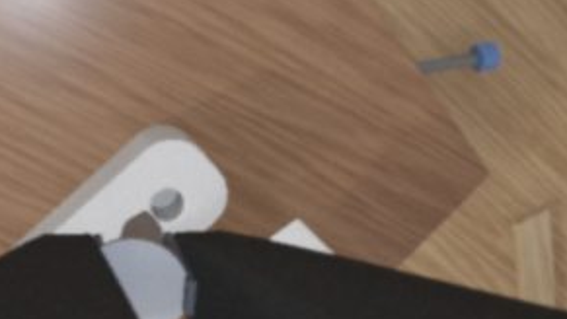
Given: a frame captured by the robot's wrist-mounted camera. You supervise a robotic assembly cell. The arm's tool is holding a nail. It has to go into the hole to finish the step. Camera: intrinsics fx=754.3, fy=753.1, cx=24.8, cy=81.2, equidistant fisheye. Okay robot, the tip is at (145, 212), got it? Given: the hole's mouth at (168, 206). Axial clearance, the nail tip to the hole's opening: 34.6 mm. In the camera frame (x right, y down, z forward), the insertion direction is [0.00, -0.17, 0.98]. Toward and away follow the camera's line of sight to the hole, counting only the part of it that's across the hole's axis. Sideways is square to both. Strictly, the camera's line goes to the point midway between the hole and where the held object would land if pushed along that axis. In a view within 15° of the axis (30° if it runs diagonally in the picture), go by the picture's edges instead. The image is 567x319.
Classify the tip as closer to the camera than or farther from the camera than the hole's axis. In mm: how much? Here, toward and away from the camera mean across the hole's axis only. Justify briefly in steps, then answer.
Tip at (145, 212), hole at (168, 206)
Gap along the axis ≈ 34.6 mm
Pushed straight in, it lands at (118, 151)
Its miss has a component of 71.2 px closer to the camera
Scale that way ≈ 4.77 px/mm
Offset = 71.2 / 4.77 = 14.9 mm
Answer: Closer, 14.9 mm
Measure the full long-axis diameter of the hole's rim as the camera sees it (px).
35 px
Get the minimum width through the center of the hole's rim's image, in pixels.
32 px
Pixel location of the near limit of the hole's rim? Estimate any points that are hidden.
(161, 191)
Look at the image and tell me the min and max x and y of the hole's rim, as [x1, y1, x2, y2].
[151, 189, 185, 222]
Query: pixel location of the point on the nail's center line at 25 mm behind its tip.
(133, 284)
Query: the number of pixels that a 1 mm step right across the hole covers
5.0
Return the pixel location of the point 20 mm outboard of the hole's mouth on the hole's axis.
(189, 243)
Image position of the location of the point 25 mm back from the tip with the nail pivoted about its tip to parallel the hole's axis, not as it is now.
(176, 283)
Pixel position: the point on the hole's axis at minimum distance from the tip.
(207, 278)
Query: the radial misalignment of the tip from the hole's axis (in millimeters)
15.5 mm
